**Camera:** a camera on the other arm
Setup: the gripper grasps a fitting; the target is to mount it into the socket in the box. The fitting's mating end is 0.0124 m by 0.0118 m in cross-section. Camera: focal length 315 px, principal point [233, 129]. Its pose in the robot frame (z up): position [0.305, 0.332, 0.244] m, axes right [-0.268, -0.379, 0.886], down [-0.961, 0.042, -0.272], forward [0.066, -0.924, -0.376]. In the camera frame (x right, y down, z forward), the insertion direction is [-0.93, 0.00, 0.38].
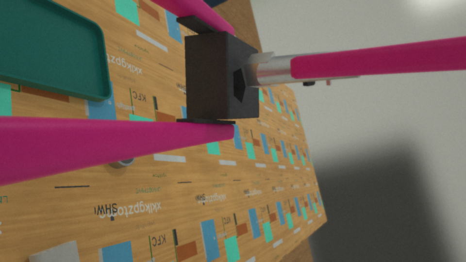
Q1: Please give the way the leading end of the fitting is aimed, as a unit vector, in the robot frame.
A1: [0.27, -0.10, -0.96]
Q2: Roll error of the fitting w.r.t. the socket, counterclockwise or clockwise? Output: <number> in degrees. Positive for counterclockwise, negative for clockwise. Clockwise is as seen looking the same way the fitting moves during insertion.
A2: +18
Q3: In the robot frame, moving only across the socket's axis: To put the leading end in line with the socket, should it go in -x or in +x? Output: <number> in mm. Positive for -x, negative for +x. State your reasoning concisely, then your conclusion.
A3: Move down in the image ≈ 4.2 mm, along [-0.95, -0.13, -0.27]
Move away from the camera ≈ -3.4 mm, along [0.12, -0.99, 0.03]
x: 4.2 × -0.95 + -3.4 × 0.12 = -4.4 mm
So: +4.4
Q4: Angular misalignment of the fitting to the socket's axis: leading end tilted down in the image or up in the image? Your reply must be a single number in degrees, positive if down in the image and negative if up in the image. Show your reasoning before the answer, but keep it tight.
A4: Leading end at [251, 72]
10 mm back along its center line: [277, 70]
If it were straight, that would be at [278, 70]
The difference has a component of 0.4 px up in the image
At about 2.95 px/mm, that's 0.4 / 2.95 = 0.1 mm
Its tail end leans asin(0.1 / 10) = 1° that way, so its leading end points down in the image
So: +1
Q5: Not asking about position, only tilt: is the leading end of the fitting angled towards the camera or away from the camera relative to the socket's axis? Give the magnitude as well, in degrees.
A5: away, 6 degrees
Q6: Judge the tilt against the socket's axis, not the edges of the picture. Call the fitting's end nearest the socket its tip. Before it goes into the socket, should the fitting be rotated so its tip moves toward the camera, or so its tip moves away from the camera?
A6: It should be rotated so its tip moves toward the camera.
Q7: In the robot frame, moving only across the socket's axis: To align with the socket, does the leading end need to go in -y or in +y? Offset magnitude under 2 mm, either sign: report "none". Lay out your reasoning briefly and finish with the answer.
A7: Move down in the image ≈ 4.2 mm, along [-0.95, -0.13, -0.27]
Move away from the camera ≈ -3.4 mm, along [0.12, -0.99, 0.03]
y: 4.2 × -0.13 + -3.4 × -0.99 = 2.8 mm
So: +y
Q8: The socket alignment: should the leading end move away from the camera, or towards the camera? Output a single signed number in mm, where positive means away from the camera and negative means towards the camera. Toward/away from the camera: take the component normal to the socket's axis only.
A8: -3.4
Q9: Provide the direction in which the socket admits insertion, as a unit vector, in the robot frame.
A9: [0.27, 0.00, -0.96]
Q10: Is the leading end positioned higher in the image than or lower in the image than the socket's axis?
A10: higher
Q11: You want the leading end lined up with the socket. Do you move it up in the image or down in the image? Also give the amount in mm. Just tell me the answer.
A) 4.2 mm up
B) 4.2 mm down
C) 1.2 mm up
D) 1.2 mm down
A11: B
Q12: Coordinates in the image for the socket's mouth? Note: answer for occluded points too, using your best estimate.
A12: [239, 85]
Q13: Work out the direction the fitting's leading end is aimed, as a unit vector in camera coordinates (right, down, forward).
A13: [-0.88, 0.00, 0.47]
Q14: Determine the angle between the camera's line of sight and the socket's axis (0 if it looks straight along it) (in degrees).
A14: 69 degrees
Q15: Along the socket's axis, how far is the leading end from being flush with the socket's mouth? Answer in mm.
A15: 3.5 mm
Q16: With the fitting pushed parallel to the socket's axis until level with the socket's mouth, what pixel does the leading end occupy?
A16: [241, 73]
